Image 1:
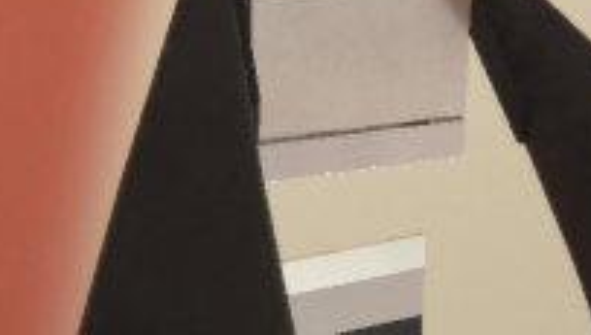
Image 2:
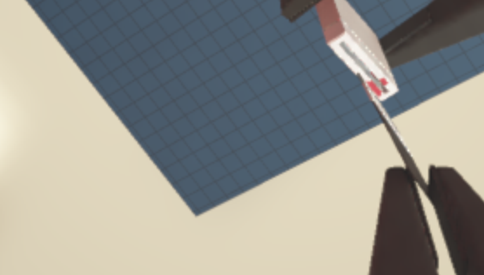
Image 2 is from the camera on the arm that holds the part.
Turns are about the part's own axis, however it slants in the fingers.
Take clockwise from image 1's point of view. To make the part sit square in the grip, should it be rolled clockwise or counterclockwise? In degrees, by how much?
30 deg counterclockwise
